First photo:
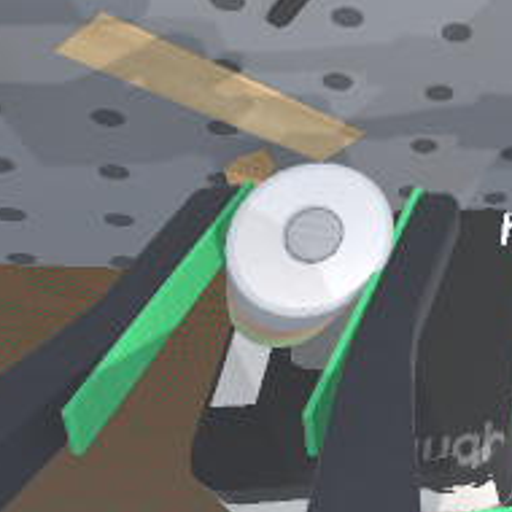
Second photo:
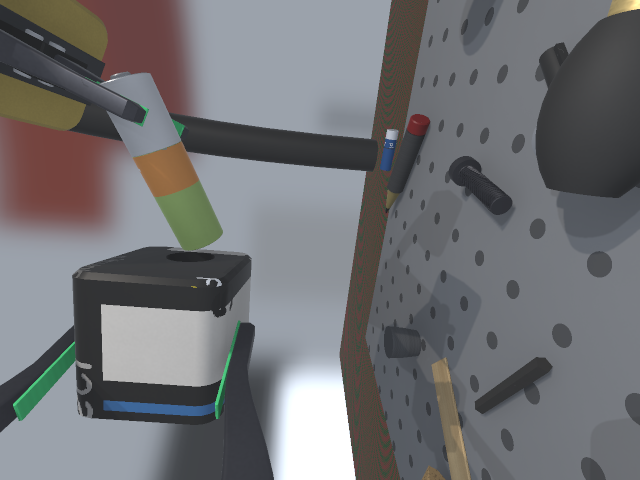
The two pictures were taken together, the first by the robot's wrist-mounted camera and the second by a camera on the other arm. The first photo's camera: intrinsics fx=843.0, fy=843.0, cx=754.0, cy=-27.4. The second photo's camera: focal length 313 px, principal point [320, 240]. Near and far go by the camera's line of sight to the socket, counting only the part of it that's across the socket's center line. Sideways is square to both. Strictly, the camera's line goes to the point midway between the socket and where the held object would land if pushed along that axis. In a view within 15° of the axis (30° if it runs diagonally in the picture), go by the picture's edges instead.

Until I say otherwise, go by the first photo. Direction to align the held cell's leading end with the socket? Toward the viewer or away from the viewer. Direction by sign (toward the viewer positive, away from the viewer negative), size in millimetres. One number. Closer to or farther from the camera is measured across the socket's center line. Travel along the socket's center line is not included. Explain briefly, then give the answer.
The first photo: tip at [287, 292], socket at [335, 317]
The second photo: tip at [203, 239], socket at [191, 256]
Let g be the gap along the axis, d the offset away from the first photo's camera, and s the offset to the right in the first photo
s ≈ -3.8 mm
In the first photo it looks 6.3 mm out along the axis: 0.48 g + 0.88 d + 0.02 s = 6.3
In the second photo it looks 5.7 mm out along the axis: 0.98 g + 0.05 d - 0.21 s = 5.7
Solving: g = 4.8 mm, d = 4.6 mm
So: +4.6

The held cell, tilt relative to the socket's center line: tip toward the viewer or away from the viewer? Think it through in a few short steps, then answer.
Tip at [287, 292]
50 mm back along its center line: [313, 236]
If it were straight, that would be at [163, 65]
The difference has a component of 180.4 px toward the viewer
At about 7.87 px/mm, that's 180.4 / 7.87 = 22.9 mm
Its tail end leans asin(22.9 / 50) = 27° that way, so its tip points away from the viewer
So: away

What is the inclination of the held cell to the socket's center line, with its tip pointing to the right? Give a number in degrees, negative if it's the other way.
-5

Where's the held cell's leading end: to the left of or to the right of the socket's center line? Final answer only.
left

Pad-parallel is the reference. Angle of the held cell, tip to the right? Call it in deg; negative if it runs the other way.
-22
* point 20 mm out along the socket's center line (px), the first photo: [302, 249]
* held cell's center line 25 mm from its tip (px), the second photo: [167, 169]
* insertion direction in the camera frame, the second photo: [-0.08, 0.99, 0.15]
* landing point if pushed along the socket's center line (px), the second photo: [202, 253]
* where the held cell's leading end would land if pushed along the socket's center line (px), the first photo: [295, 307]
